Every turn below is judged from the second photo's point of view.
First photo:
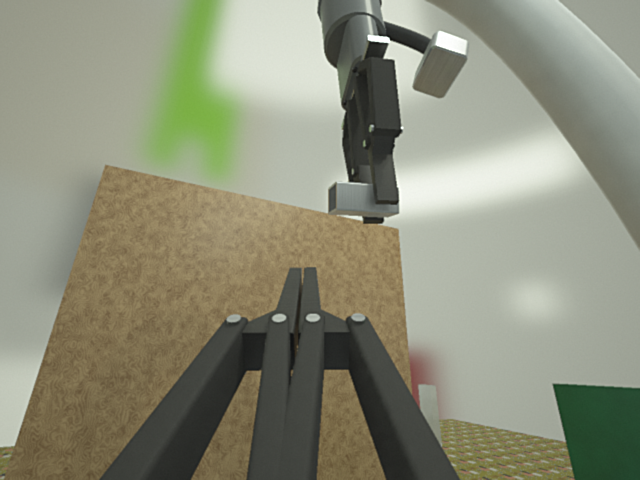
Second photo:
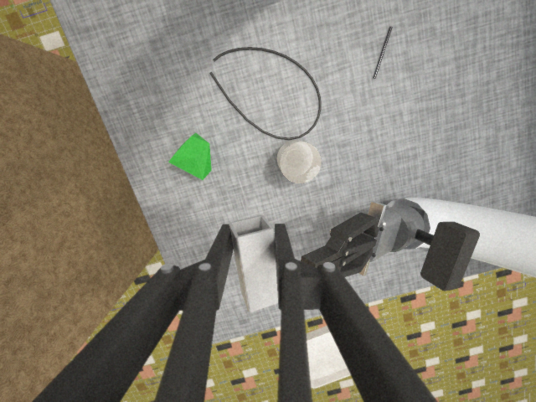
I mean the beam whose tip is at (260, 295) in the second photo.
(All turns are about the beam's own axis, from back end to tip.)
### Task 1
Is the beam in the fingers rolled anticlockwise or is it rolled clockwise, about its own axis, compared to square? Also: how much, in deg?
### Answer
anticlockwise, 18°
